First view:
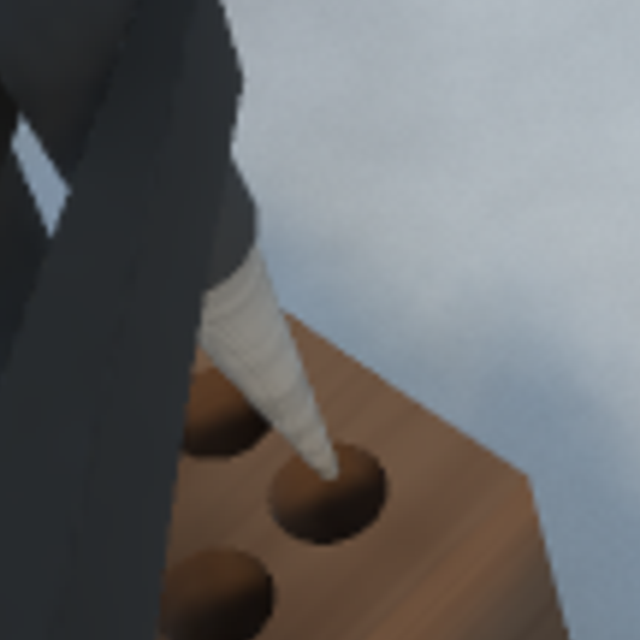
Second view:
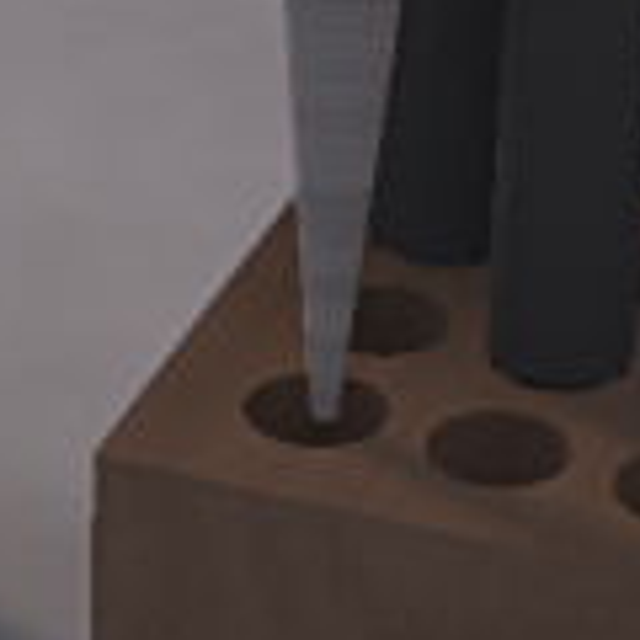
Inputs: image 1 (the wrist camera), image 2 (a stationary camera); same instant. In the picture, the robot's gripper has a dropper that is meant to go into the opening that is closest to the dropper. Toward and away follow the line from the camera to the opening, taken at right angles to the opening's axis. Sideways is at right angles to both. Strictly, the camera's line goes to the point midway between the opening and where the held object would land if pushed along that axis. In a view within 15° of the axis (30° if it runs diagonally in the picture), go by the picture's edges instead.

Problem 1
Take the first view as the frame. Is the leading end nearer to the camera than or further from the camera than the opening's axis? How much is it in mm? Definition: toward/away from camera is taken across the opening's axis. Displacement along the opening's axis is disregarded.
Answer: 2.1 mm further
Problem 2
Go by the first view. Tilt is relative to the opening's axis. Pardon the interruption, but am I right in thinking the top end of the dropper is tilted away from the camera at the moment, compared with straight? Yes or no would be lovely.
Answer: No
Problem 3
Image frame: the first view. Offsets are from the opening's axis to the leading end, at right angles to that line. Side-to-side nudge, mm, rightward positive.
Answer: -1.0 mm
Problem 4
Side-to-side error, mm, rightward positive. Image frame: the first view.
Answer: 1.0 mm
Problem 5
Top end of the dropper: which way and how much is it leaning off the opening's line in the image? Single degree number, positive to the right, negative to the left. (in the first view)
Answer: -6°
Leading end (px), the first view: [329, 469]
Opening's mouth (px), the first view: [327, 492]
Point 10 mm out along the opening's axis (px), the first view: [306, 436]
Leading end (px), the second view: [324, 414]
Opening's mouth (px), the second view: [316, 409]
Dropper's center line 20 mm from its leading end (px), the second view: [333, 195]
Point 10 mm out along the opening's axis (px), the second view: [320, 309]
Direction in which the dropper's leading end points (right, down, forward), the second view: [-0.02, 0.88, 0.47]
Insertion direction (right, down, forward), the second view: [0.00, 0.80, 0.60]
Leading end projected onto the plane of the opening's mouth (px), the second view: [323, 422]
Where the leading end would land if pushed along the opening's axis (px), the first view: [330, 474]
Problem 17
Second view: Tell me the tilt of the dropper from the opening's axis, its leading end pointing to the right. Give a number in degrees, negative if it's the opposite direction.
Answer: 0
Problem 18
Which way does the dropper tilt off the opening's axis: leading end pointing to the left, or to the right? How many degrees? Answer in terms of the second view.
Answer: 0 deg
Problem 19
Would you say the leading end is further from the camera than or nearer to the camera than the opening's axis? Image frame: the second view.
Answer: Nearer
